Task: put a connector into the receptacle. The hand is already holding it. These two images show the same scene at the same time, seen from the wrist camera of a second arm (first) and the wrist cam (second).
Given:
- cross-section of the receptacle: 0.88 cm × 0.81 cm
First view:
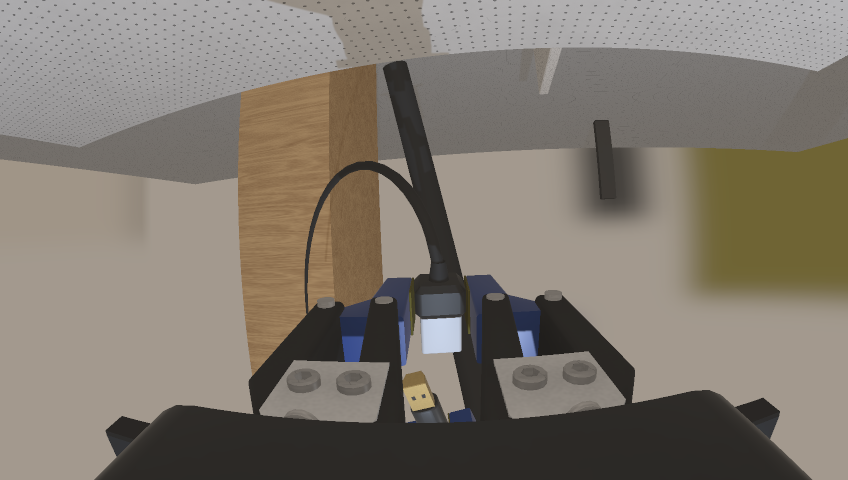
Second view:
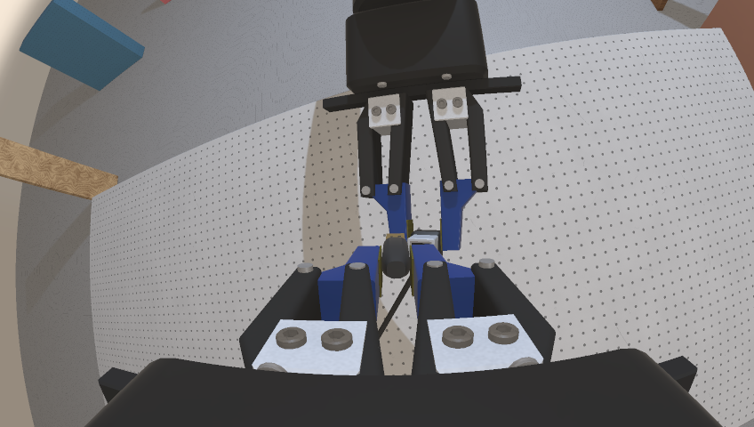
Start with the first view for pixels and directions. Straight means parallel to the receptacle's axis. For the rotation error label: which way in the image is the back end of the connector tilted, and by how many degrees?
Right, 14.8°
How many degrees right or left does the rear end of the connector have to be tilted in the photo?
14.8° left.
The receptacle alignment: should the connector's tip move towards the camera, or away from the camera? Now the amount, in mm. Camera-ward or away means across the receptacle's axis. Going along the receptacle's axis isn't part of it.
Away, 6.2 mm
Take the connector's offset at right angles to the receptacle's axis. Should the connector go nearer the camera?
No
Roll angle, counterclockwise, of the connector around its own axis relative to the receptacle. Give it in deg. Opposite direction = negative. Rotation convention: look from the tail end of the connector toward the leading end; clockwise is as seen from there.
+0.9
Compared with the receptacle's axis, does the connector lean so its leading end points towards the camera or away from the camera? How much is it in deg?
Towards, 6.9 degrees
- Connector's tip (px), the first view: (413, 378)
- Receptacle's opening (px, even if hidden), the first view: (440, 344)
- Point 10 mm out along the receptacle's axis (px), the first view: (441, 368)
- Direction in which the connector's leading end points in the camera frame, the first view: [-0.29, -0.89, -0.35]
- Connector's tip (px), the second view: (395, 241)
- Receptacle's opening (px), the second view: (420, 251)
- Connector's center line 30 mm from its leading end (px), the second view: (395, 262)
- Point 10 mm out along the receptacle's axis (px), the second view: (416, 255)
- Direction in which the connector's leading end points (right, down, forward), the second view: [0.05, -0.18, 0.98]
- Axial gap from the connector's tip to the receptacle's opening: 9.8 mm
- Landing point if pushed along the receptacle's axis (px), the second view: (400, 238)
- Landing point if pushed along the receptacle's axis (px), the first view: (412, 354)
